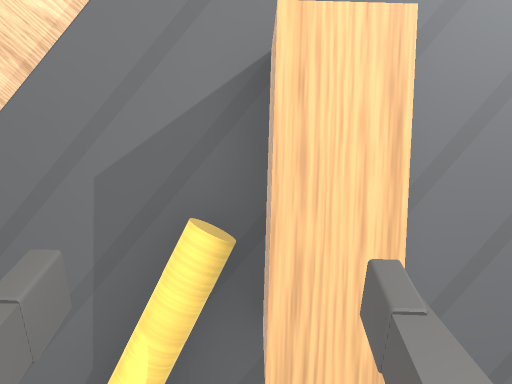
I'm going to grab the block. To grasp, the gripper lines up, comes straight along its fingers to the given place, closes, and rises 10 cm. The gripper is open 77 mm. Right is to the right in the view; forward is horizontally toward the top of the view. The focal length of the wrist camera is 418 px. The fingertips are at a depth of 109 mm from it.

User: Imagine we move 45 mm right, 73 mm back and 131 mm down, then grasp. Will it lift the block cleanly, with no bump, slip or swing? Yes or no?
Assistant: No
